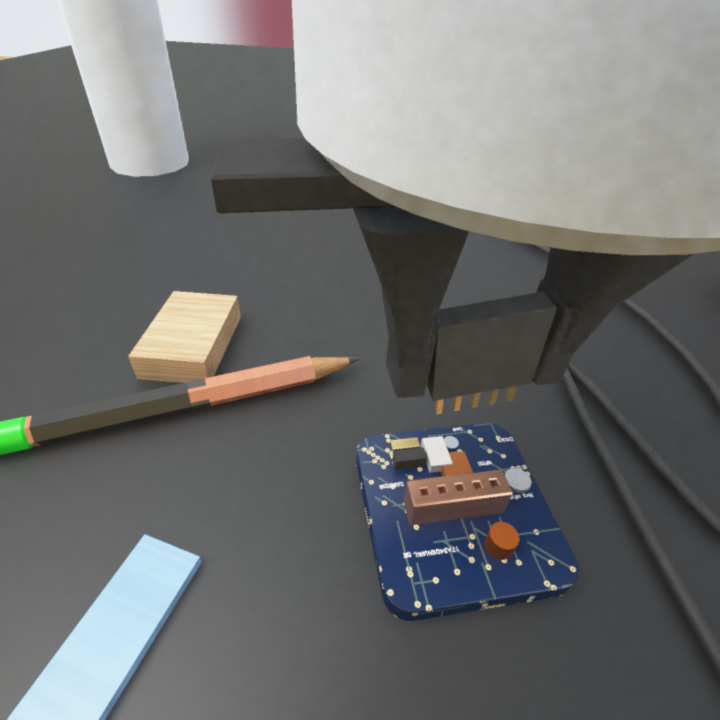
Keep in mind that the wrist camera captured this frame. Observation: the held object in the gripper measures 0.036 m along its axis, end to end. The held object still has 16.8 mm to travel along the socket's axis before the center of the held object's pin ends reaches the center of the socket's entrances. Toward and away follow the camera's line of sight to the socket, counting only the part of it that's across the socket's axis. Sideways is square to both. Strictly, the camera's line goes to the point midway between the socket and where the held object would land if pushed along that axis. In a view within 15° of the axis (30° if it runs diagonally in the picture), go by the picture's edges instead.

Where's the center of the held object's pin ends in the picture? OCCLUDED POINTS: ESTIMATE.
[473, 405]
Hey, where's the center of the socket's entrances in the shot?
[459, 486]
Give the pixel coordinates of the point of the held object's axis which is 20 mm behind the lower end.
[483, 357]
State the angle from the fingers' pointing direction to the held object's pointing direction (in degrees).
9
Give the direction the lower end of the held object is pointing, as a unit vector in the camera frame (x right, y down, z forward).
[0.08, 0.67, 0.74]
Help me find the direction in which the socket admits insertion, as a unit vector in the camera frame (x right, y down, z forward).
[-0.03, 0.75, 0.66]
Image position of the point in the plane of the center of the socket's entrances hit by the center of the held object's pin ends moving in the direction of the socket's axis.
[462, 442]
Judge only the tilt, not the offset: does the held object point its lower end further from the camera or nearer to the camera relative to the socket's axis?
Further
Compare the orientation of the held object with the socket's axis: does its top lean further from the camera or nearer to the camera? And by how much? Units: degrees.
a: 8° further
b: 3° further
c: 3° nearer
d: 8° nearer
d
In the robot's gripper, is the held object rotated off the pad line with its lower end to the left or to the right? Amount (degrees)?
7° right
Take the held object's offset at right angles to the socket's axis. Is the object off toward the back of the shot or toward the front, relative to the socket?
Toward the back
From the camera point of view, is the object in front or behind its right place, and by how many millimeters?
Behind, 15.4 mm
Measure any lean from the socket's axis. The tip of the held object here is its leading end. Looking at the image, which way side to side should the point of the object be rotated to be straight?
Left
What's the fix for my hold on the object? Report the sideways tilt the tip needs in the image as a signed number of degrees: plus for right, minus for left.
-3°
